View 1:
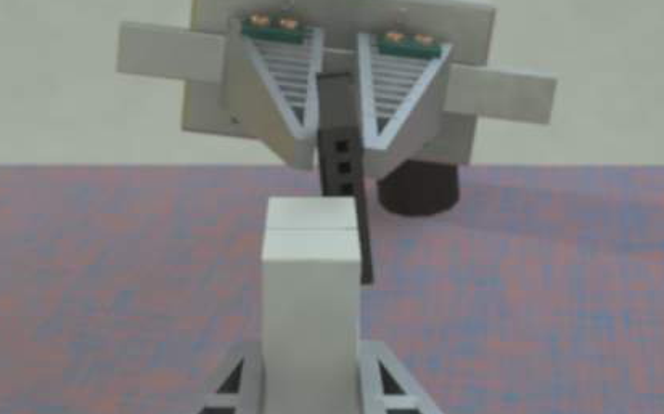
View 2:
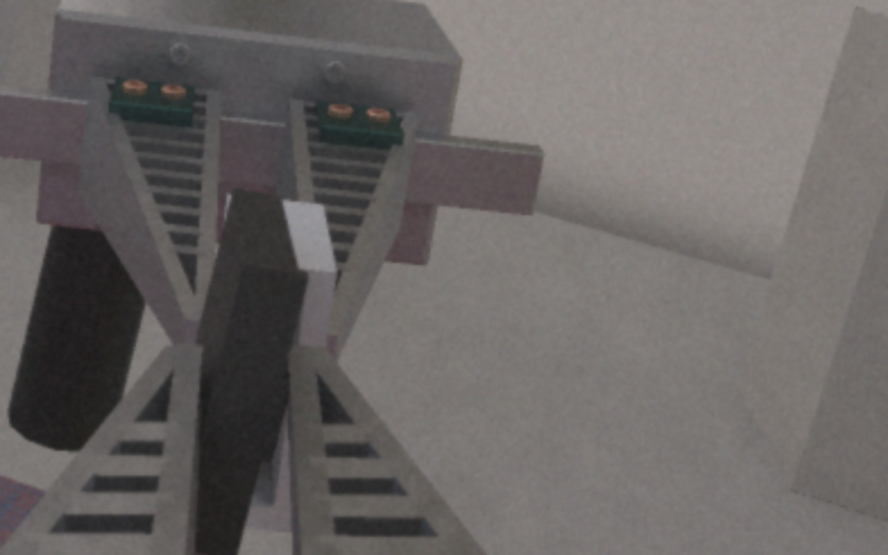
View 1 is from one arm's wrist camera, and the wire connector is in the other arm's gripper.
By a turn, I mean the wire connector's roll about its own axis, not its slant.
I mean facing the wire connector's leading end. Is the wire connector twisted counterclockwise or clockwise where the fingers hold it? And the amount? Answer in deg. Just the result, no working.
13° counterclockwise
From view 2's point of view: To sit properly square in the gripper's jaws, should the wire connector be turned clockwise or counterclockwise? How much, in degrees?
13° counterclockwise
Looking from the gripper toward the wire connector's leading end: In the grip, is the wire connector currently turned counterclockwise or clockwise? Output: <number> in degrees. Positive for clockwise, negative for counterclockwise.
13
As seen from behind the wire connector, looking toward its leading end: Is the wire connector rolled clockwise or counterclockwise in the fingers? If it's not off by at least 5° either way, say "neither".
clockwise
